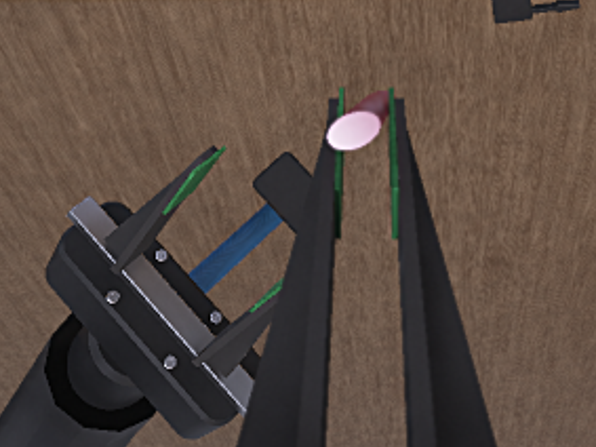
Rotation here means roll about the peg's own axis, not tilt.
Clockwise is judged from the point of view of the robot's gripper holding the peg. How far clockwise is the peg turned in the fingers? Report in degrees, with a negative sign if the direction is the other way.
-22
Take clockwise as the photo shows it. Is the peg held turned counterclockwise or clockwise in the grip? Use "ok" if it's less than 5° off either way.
counterclockwise
